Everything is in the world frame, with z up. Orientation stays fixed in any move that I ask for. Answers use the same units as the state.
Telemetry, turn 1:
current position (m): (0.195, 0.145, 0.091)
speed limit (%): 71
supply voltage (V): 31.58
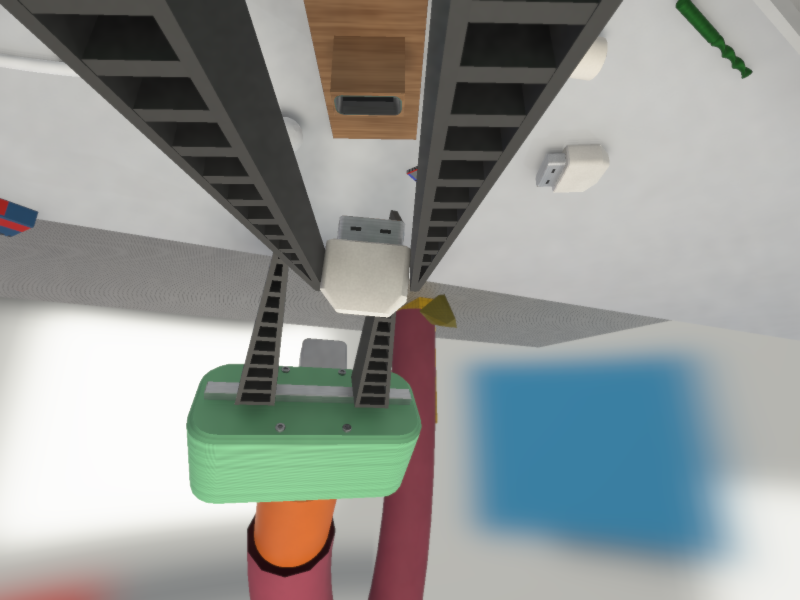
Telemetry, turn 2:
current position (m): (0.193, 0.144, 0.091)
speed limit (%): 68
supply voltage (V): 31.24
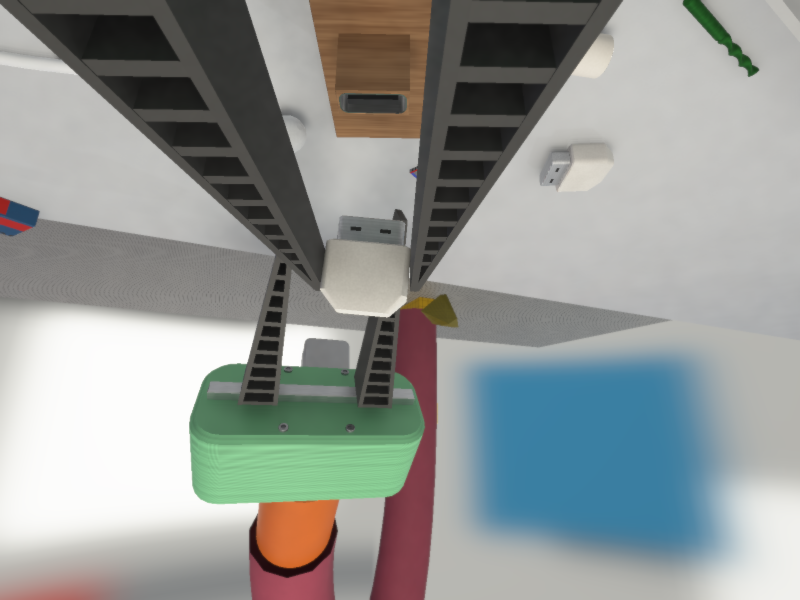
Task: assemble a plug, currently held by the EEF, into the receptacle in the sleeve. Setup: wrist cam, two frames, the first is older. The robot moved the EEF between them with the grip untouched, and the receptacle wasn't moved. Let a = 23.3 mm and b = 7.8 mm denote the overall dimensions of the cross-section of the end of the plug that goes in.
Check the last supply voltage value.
31.24 V

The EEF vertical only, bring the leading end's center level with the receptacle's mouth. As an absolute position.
(0.193, 0.144, 0.047)

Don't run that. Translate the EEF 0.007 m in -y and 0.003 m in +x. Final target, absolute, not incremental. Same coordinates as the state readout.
(0.196, 0.137, 0.091)

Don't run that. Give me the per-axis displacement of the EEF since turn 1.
(-0.002, -0.001, 0.000)
